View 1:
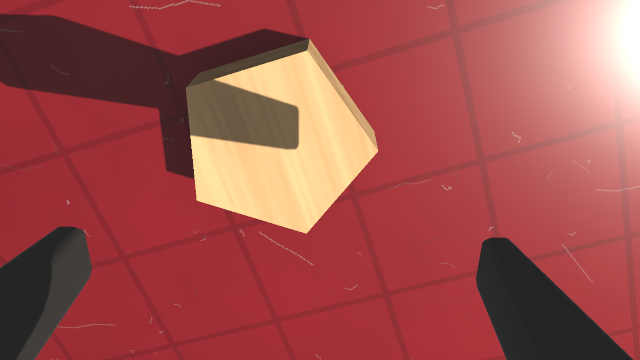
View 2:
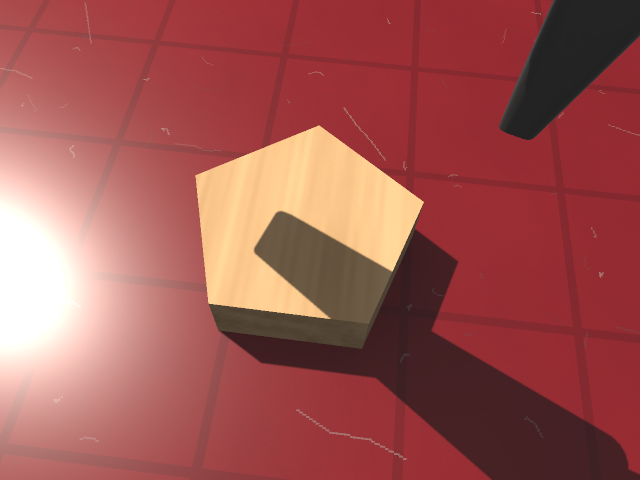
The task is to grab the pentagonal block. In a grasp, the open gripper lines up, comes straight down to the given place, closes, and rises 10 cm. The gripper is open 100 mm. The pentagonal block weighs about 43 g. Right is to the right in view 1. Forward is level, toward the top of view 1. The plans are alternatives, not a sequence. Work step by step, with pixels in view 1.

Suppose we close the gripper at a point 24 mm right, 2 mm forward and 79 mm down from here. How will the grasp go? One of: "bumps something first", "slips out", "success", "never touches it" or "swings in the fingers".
Open fingertips: (231, 134) and (489, 139)
Their height above the table: 9 mm
Way in: a finger hits the pentagonal block at (217, 160).
Answer: bumps something first

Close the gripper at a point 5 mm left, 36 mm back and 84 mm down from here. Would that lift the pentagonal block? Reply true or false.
Open fingertips: (173, 212) and (405, 218)
Their height above the table: 4 mm
Way in: clear.
The fingers overlap it by 17 mm from their tips.
They only catch its edge, so the first finger pushes it aside.
Answer: false

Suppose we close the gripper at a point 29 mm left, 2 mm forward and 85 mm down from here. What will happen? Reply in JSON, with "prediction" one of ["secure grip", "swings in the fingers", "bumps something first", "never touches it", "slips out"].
Open fingertips: (102, 127) and (351, 133)
Their height above the table: 3 mm
Way in: a finger hits the pentagonal block at (365, 135).
Answer: {"prediction": "bumps something first"}

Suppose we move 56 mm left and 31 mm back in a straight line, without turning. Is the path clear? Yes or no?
Path of the gripper's tip: (283, 256) to (90, 344)
Height above the table: 88 mm to 88 mm
Nothing is in the way.
Answer: Yes

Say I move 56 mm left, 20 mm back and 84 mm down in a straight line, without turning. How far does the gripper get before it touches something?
Path of the gripper's tip: (283, 256) to (168, 181)
Height above the table: 88 mm to 4 mm
After 82 mm, a finger hits the pentagonal block at (323, 180).
Answer: About 82 mm

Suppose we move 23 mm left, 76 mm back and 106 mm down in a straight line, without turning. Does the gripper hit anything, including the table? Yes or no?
Path of the gripper's tip: (283, 256) to (259, 263)
Height above the table: 88 mm to -19 mm
After 111 mm, a finger hits the table at (376, 277).
Answer: Yes
